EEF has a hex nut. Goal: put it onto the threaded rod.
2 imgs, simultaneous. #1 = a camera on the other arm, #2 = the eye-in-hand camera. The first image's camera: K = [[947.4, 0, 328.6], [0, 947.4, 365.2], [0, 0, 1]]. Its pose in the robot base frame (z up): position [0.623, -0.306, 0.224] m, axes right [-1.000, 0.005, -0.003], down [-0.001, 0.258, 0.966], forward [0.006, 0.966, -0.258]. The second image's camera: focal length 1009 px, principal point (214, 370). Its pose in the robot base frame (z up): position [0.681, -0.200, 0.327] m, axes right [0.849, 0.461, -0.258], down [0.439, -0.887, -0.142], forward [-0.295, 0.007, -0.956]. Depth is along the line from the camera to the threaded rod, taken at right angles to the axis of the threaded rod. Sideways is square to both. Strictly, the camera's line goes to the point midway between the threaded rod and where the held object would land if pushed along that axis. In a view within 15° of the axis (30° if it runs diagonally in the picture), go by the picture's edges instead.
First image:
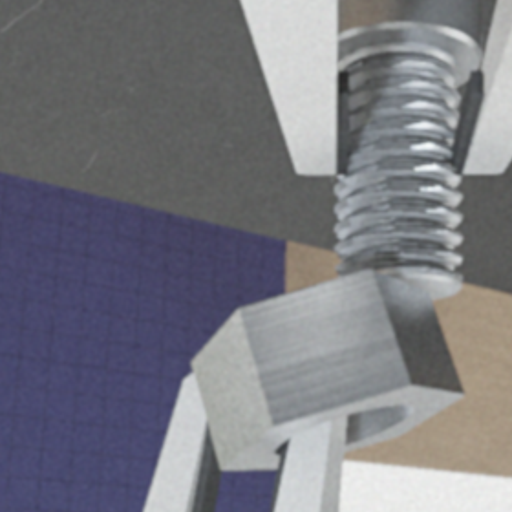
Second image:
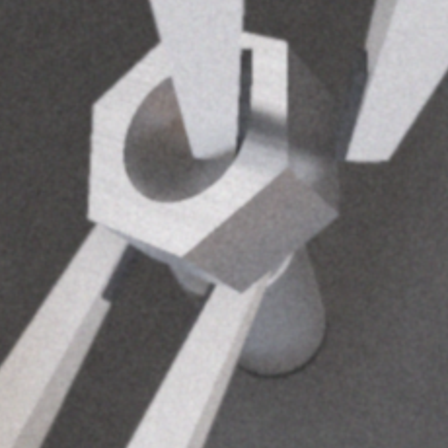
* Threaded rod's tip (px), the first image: (398, 290)
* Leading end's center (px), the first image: (310, 325)
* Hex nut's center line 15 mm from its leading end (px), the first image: (340, 419)
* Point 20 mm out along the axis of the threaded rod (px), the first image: (400, 421)
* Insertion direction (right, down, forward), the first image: [0.00, -0.99, 0.13]
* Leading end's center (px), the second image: (242, 182)
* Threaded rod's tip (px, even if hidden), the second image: (188, 148)
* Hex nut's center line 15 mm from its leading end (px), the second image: (191, 139)
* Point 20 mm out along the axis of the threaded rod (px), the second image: (157, 85)
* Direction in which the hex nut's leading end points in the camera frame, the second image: [0.51, 0.25, 0.83]
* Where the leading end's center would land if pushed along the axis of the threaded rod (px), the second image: (248, 198)
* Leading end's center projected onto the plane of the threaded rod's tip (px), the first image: (310, 286)

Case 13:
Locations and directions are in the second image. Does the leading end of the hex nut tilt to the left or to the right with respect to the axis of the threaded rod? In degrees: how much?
Right, 17°

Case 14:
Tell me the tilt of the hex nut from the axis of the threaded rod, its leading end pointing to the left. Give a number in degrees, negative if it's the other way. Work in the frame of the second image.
-17

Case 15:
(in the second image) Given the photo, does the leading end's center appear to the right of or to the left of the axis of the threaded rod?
Right

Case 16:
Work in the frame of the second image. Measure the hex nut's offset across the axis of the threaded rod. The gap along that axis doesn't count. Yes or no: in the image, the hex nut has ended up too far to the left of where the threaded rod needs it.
No

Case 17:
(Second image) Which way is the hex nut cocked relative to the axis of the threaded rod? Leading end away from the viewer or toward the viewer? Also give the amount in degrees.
Toward, 8°

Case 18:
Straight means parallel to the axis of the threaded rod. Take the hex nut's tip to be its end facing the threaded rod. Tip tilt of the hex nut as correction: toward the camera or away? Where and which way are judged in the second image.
As correction, the tip should be tilted 8° away from the camera.

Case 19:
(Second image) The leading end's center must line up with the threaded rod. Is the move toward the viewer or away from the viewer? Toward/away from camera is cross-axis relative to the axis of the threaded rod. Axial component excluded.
Away
